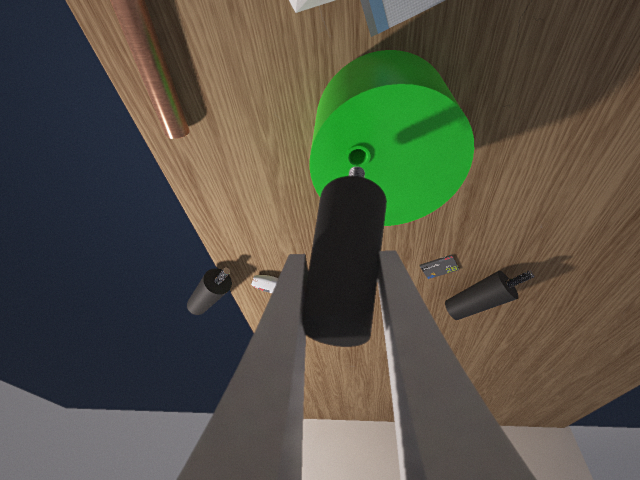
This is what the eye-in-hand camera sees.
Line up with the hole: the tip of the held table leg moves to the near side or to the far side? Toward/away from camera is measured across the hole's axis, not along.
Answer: near side
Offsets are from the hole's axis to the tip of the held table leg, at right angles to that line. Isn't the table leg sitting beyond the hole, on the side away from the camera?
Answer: Yes
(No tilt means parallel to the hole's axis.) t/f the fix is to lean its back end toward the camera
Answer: true
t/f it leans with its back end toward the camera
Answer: false
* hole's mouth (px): (357, 157)
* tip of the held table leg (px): (357, 172)
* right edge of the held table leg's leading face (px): (364, 172)
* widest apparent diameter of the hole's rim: 18 px
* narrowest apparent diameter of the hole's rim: 15 px
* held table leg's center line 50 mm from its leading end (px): (346, 249)
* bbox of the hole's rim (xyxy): [349, 149, 366, 164]
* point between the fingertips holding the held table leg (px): (342, 263)
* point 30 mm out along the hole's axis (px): (359, 192)
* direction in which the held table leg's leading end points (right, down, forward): [0.16, -0.75, 0.64]
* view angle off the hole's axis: 31 degrees
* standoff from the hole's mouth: 11.5 mm
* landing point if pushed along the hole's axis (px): (356, 160)
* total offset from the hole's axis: 1.8 mm
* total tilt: 7 degrees
